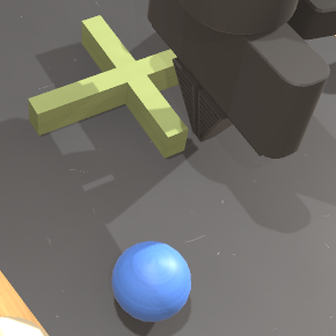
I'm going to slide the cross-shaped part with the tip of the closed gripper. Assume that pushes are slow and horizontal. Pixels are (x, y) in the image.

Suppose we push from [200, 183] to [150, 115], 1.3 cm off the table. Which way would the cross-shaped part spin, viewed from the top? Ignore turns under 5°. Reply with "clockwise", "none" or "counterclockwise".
none
